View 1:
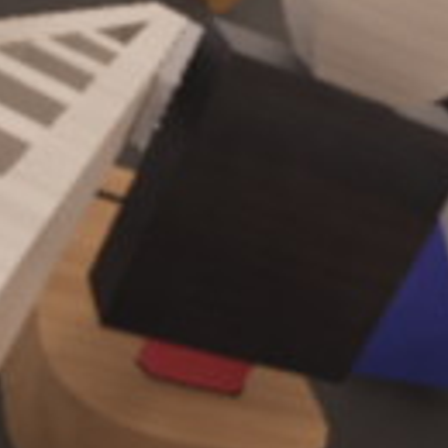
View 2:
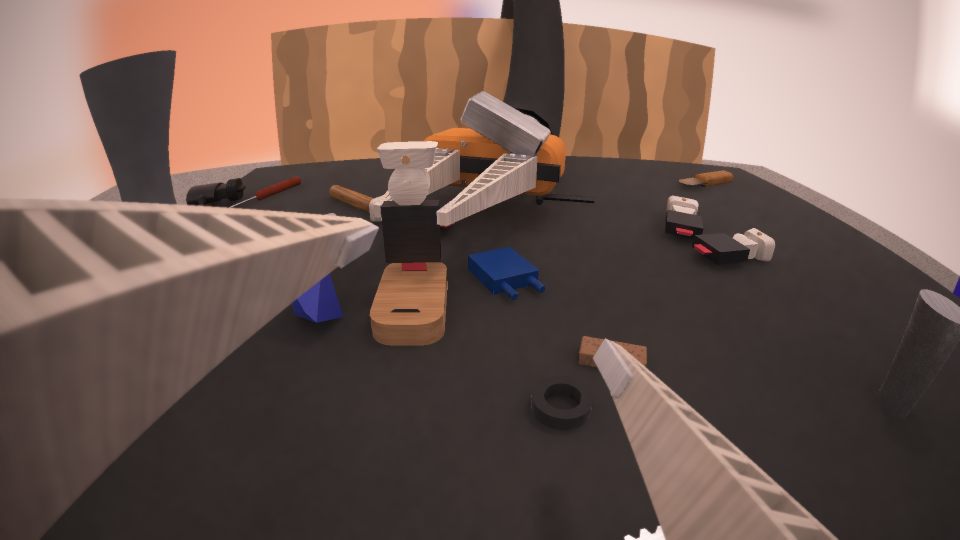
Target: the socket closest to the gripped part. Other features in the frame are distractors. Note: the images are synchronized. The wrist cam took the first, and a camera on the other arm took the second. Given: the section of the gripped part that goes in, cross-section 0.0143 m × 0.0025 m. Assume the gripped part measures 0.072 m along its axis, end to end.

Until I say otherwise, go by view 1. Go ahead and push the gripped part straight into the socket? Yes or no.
Yes. It's lined up and straight, so push it straight in.
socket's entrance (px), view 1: (191, 380)
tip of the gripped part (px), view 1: (192, 378)
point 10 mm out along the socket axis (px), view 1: (227, 313)
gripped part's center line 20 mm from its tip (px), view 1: (265, 240)
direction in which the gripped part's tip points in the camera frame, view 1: [-0.45, 0.87, 0.21]
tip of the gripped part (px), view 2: (414, 269)
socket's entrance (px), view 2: (414, 269)
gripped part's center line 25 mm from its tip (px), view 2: (411, 229)
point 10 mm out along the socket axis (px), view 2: (413, 254)
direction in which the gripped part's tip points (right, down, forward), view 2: [-0.02, 0.88, 0.47]
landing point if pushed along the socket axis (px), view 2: (414, 269)
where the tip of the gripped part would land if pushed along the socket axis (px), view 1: (191, 379)
